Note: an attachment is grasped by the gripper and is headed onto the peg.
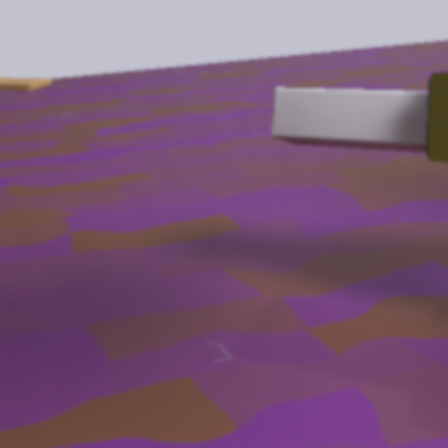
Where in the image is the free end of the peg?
(41, 84)
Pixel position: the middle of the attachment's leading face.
(284, 117)
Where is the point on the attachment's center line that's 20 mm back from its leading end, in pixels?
(405, 122)
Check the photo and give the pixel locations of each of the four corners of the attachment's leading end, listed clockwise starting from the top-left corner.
(274, 87), (298, 99), (294, 144), (270, 136)
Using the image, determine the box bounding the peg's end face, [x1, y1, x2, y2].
[30, 78, 51, 91]
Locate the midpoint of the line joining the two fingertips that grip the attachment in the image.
(434, 116)
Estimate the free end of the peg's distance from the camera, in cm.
15.9 cm
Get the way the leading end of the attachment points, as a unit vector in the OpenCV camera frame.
[-0.87, -0.04, 0.49]
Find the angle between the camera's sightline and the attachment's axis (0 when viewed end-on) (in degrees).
73°
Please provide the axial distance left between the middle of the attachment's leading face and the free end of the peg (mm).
51.6 mm
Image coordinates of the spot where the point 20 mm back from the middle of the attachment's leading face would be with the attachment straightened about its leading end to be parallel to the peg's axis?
(405, 122)
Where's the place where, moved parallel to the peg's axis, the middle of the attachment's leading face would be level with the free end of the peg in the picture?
(42, 106)
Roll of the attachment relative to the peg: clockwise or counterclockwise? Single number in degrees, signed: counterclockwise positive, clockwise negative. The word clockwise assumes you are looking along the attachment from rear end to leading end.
-19
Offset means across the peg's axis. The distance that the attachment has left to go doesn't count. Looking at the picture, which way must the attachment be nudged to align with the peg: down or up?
Up
